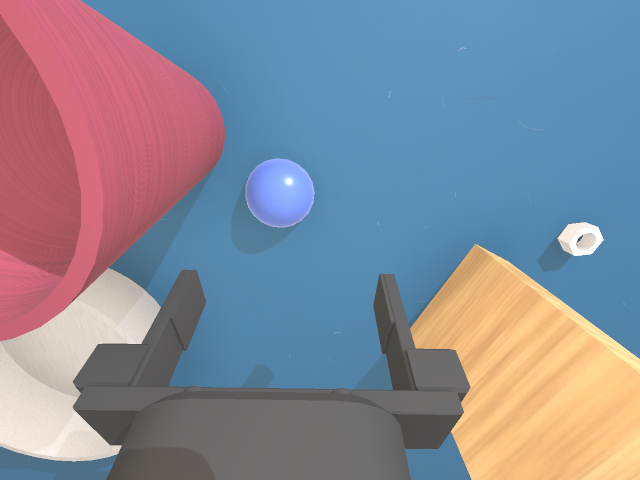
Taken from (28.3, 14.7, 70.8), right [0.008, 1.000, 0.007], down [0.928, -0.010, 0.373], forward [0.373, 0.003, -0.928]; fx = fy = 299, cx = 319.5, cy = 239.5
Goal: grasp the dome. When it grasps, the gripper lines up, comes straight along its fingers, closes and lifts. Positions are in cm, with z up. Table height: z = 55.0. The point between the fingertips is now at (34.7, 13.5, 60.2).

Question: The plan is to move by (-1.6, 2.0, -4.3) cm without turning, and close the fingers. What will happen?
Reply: A finger hits the dome on the way in.

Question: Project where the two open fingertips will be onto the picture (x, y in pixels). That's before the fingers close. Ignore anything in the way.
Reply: (265, 216) and (401, 219)

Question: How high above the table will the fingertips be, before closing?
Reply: 0.9 cm

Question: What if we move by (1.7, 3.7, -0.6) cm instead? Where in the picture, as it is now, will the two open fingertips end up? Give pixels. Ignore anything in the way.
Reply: (296, 311) and (453, 314)

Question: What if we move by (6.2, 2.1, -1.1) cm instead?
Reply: (269, 378) and (406, 380)
